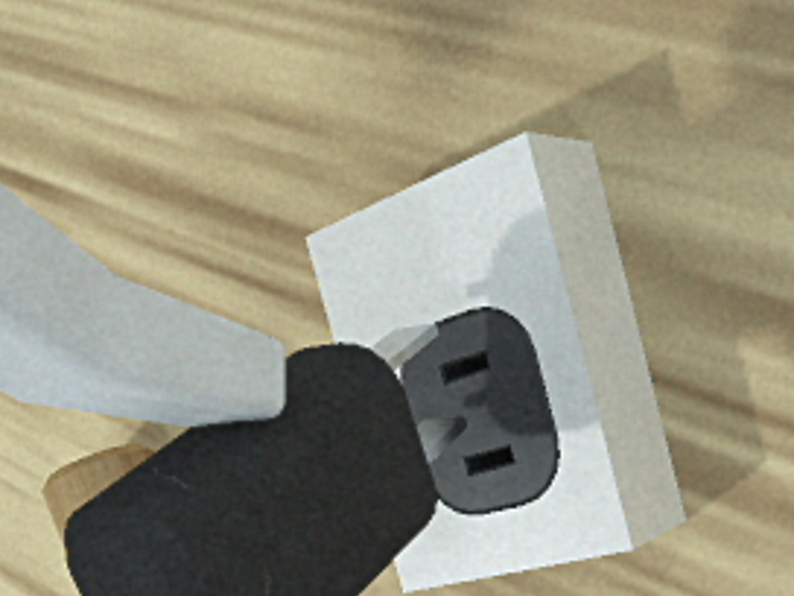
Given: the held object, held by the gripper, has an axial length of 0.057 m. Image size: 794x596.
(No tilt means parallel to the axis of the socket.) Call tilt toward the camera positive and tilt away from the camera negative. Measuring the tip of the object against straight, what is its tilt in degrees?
+4°

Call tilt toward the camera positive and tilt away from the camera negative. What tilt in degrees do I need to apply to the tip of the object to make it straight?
-4°

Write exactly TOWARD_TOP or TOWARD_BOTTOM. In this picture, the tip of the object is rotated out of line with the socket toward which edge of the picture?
TOWARD_TOP

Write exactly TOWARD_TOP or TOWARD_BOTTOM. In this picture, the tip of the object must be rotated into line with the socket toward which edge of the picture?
TOWARD_BOTTOM

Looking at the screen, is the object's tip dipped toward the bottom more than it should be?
No

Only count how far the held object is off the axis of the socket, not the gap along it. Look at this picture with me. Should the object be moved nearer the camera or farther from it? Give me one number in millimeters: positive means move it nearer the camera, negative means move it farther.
+1.2 mm

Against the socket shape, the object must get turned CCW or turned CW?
CCW

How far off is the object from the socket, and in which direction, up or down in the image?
5.9 mm up
